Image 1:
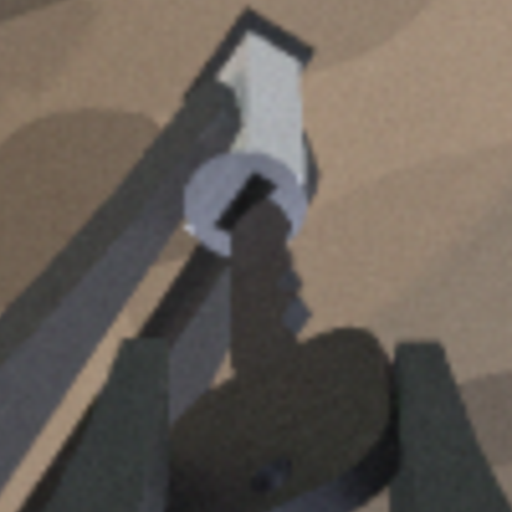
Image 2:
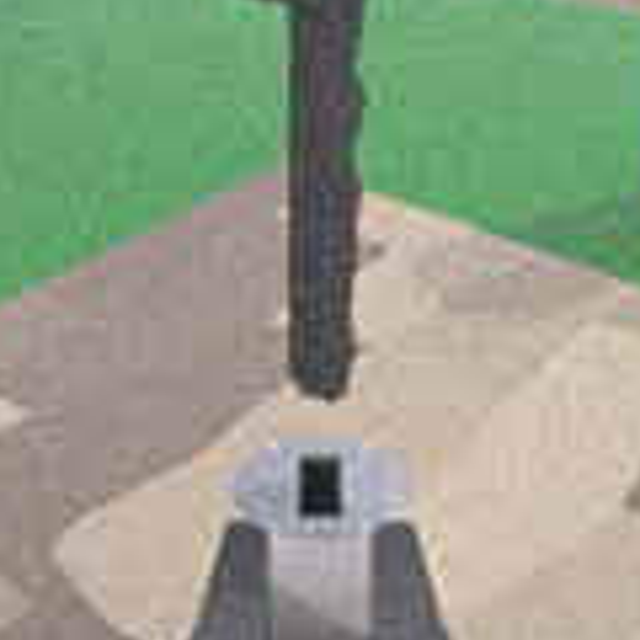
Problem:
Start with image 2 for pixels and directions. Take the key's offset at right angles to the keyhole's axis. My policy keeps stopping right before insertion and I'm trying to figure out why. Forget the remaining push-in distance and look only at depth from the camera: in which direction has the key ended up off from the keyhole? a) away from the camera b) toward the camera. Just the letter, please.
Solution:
a
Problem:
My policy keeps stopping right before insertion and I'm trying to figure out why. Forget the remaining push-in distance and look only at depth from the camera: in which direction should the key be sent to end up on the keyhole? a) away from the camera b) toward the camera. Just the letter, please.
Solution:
b
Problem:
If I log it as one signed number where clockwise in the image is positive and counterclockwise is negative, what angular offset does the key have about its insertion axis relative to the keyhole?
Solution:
26°
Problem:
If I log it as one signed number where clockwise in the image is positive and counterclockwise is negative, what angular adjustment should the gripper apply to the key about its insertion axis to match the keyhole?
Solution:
-26°
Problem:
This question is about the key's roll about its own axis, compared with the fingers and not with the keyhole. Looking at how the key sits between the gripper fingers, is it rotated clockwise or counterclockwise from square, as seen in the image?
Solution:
Counterclockwise
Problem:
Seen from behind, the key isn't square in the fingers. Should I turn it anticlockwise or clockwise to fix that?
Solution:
clockwise
